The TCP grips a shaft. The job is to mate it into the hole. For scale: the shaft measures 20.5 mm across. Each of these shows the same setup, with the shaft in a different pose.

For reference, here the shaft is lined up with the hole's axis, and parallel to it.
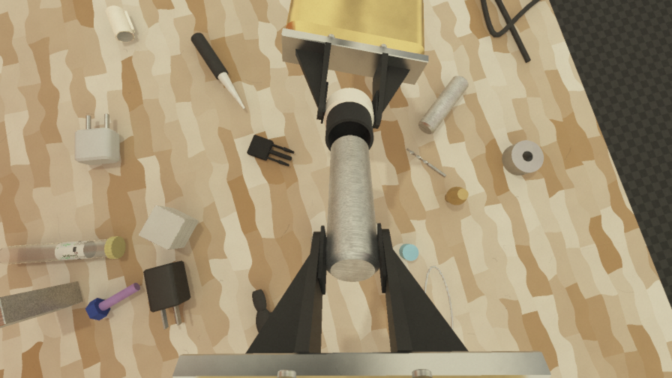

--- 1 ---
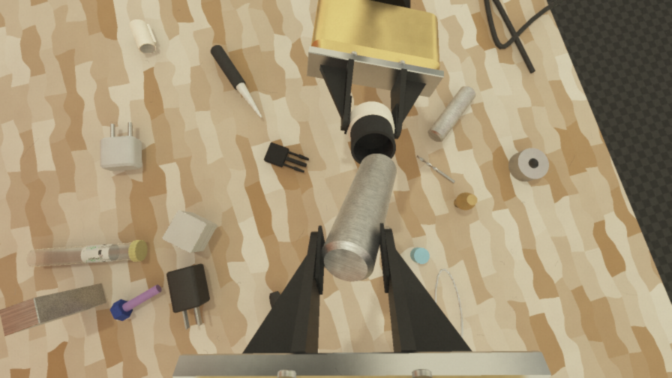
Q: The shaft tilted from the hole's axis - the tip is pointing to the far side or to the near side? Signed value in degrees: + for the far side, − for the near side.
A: +12.9
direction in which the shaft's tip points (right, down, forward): [0.28, -0.53, 0.80]

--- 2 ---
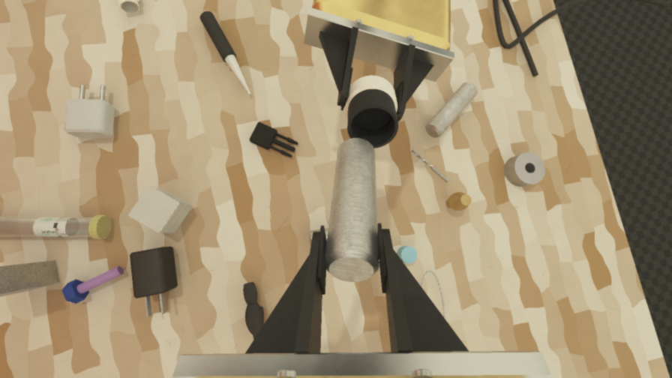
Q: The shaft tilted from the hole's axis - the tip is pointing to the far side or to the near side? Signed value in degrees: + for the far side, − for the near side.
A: +1.2
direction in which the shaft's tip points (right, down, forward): [0.07, -0.68, 0.73]

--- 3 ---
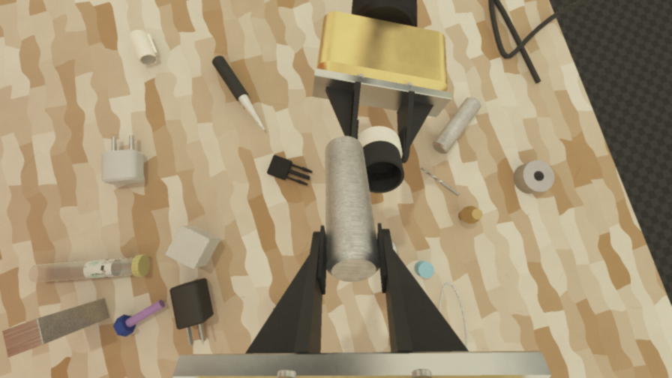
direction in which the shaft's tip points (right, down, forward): [-0.03, -0.70, 0.71]

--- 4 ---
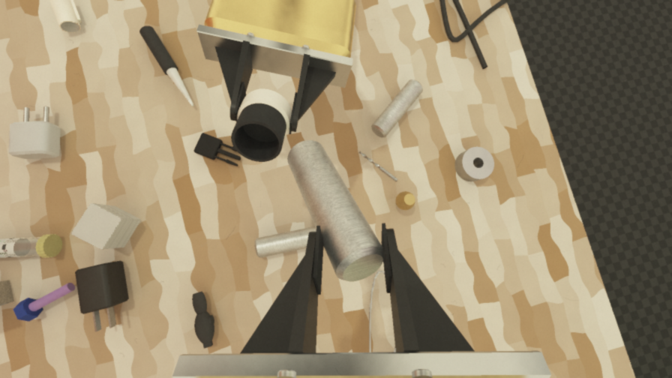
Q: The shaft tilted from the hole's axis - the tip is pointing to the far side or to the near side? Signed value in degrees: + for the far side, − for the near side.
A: +7.7
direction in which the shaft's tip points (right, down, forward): [-0.36, -0.65, 0.66]

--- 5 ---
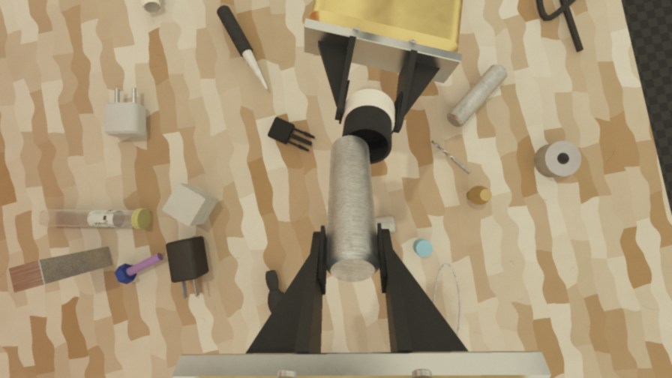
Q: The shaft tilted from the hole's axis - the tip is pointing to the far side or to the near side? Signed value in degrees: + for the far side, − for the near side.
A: +6.0
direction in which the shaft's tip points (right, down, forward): [0.02, -0.71, 0.71]

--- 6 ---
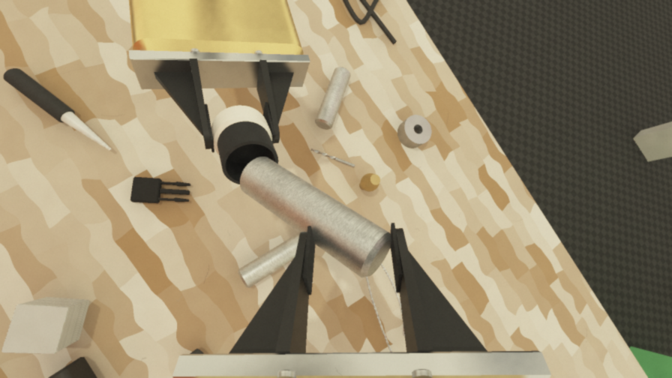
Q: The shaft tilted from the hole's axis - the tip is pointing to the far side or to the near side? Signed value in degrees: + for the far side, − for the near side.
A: -1.9
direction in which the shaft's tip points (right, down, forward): [-0.77, -0.46, 0.44]

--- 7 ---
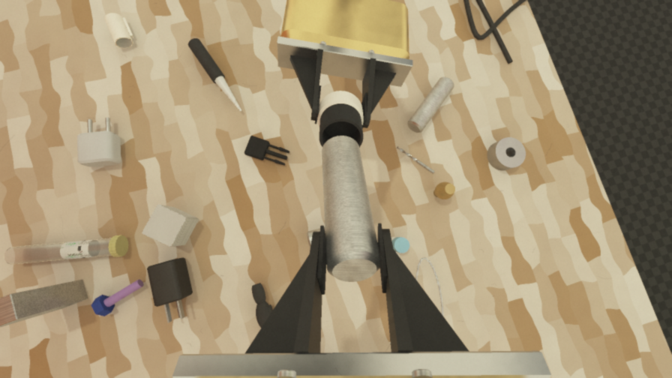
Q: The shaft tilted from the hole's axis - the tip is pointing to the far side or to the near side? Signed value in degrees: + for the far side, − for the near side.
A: 0.0
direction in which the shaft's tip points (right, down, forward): [-0.06, -0.70, 0.71]
